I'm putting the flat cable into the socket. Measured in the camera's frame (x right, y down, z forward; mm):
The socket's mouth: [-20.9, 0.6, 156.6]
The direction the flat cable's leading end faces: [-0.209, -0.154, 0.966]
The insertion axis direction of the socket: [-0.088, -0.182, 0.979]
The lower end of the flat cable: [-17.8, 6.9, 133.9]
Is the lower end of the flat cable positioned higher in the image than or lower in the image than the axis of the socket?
Lower
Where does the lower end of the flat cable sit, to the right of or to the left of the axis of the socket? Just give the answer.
Right
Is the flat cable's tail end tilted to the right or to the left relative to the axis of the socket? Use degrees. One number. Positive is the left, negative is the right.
-7
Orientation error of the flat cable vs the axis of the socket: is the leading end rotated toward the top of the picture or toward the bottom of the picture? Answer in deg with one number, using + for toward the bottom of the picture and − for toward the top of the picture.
1
